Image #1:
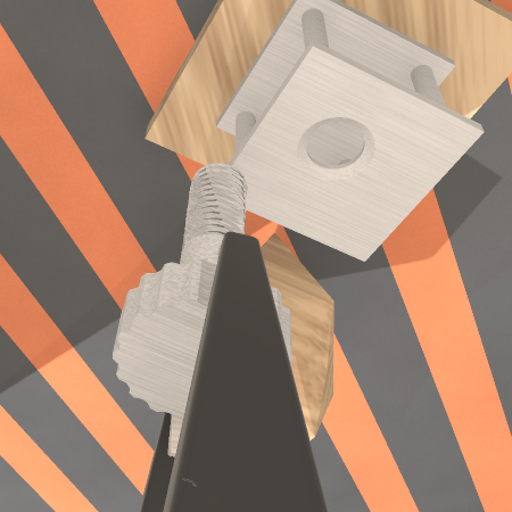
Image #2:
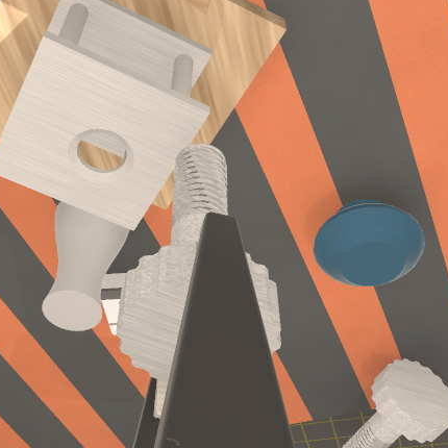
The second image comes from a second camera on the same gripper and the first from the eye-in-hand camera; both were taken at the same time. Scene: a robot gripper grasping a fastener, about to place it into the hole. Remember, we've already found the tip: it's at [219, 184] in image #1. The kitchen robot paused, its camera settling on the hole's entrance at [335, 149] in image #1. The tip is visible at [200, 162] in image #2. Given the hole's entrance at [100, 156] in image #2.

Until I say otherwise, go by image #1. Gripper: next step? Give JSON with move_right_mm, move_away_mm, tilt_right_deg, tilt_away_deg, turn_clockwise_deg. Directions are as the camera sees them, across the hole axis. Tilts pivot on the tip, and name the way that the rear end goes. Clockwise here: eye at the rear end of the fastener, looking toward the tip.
{"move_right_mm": 24.8, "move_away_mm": -2.1, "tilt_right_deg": 1, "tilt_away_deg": 2, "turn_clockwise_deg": 0}
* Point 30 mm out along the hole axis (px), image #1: [350, 243]
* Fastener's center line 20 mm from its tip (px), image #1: [213, 246]
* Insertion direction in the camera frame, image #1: [0.08, -0.62, 0.78]
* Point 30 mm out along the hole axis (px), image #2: [80, 241]
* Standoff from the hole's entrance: 7 mm
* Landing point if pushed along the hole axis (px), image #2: [201, 143]
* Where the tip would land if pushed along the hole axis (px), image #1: [220, 164]
